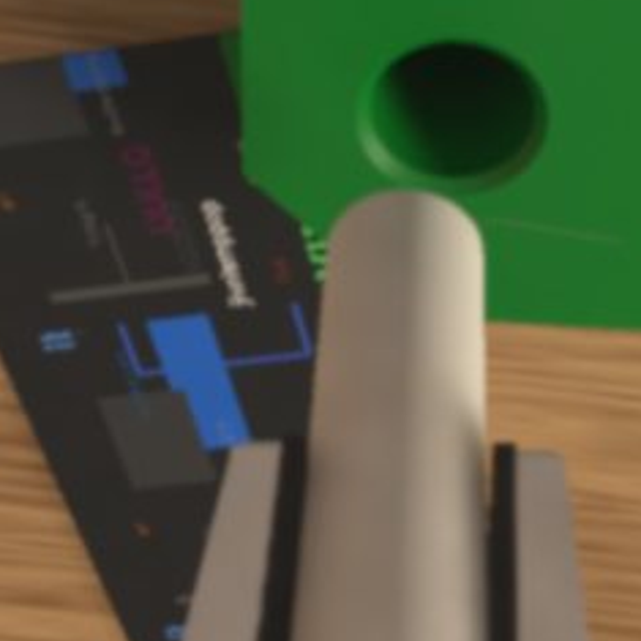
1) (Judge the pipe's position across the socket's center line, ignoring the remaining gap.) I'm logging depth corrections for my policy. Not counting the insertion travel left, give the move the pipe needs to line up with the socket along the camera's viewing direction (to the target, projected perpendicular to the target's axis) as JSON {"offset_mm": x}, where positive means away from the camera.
{"offset_mm": -2.2}

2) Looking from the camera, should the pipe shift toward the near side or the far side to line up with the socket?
Near side

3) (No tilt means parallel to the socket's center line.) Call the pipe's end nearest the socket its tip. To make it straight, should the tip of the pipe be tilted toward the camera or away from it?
The tip should be tilted 3° toward the camera.

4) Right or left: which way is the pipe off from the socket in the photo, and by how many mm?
Left, 3.8 mm
